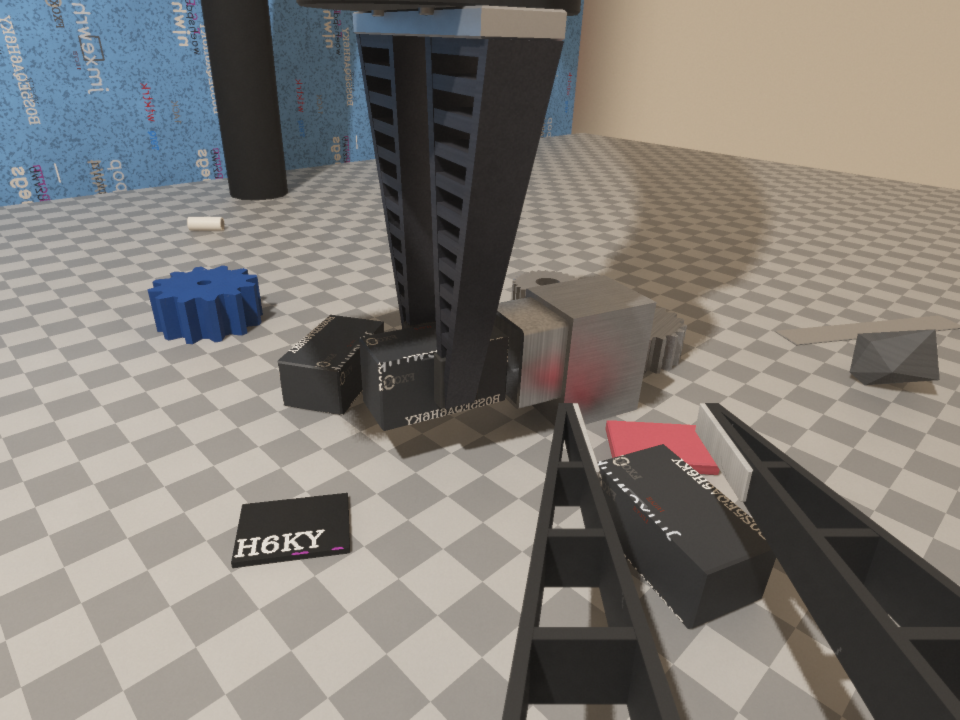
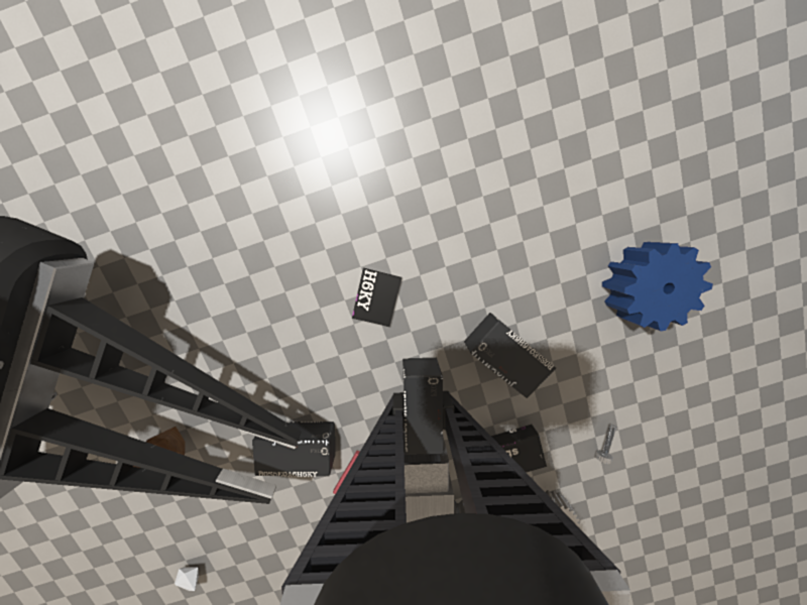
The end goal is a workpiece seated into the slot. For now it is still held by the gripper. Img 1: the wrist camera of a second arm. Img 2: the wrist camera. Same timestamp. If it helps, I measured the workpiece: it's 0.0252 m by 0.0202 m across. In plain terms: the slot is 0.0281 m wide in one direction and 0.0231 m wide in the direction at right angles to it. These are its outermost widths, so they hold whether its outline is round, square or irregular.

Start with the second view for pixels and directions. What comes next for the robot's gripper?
It's lined up and straight, so guide it straight in.
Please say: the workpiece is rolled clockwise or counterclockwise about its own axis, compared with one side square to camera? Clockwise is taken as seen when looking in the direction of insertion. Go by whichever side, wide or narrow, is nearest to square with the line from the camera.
counterclockwise
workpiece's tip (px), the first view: [494, 356]
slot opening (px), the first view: [502, 356]
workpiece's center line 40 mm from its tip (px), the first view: [389, 379]
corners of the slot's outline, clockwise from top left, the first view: [489, 308], [521, 333], [516, 404], [486, 375]
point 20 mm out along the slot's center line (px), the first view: [452, 367]
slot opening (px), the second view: [422, 445]
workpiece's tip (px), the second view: [422, 440]
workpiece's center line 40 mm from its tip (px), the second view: [421, 377]
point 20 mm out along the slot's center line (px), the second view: [422, 414]
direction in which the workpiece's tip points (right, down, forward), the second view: [0.03, 0.98, 0.22]
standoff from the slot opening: 3.6 mm
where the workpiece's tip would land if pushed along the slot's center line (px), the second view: [422, 446]
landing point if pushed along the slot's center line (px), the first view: [502, 354]
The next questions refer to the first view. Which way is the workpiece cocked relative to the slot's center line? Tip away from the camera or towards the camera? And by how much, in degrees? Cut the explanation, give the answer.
away, 0.1 degrees
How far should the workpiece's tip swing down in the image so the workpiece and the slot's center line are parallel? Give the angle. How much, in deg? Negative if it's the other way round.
0.1
